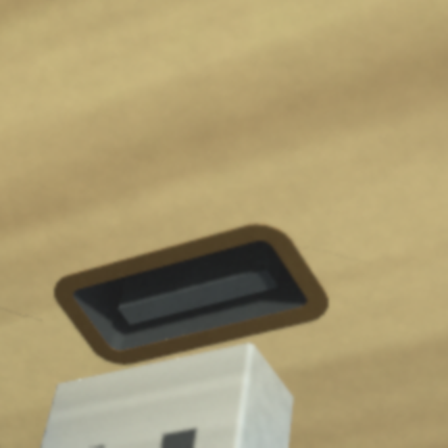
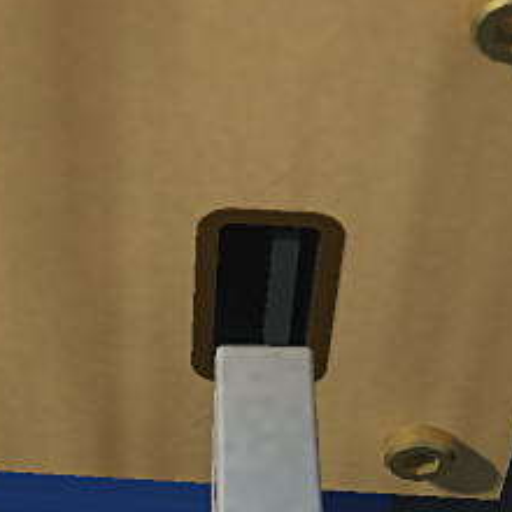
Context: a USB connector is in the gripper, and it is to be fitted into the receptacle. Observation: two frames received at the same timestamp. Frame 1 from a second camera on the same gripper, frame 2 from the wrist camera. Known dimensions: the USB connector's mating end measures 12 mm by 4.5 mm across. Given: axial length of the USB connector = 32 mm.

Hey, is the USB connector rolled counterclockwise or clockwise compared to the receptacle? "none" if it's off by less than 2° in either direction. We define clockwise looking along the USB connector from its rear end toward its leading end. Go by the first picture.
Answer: none
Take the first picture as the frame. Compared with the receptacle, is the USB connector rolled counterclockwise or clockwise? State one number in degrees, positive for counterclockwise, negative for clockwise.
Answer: 1
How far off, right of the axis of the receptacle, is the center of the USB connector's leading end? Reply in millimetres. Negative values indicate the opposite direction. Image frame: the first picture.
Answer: 0
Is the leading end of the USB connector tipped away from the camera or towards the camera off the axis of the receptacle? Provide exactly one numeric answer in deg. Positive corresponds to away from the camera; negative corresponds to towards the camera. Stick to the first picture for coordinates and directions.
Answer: -3
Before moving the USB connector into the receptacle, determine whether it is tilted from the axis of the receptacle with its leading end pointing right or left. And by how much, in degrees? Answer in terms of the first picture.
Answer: 1° right
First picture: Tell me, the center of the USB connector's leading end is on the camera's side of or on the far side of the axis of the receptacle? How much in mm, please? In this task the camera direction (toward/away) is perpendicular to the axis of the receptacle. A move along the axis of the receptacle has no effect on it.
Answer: 0 mm
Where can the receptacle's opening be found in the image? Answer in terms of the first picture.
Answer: [186, 297]
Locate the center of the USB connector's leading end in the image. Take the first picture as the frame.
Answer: [171, 388]
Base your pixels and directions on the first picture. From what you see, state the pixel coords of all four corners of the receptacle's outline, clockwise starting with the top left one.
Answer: [68, 291], [267, 237], [311, 304], [113, 352]
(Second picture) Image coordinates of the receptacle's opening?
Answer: [264, 302]
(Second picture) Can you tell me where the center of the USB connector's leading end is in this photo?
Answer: [259, 411]
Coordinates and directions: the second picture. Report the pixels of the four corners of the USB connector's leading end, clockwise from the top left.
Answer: [216, 342], [312, 343], [298, 473], [211, 472]
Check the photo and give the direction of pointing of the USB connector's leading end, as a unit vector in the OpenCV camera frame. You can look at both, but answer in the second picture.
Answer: [0.02, -0.67, 0.74]
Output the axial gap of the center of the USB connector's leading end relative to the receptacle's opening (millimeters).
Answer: 7
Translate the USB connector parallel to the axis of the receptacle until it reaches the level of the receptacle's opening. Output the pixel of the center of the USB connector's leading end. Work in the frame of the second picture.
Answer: [260, 299]
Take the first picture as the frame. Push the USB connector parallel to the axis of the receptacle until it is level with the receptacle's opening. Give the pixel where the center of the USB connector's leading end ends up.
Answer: [188, 294]
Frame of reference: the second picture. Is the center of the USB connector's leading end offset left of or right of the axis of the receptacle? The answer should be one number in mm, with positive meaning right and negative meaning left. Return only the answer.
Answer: 0
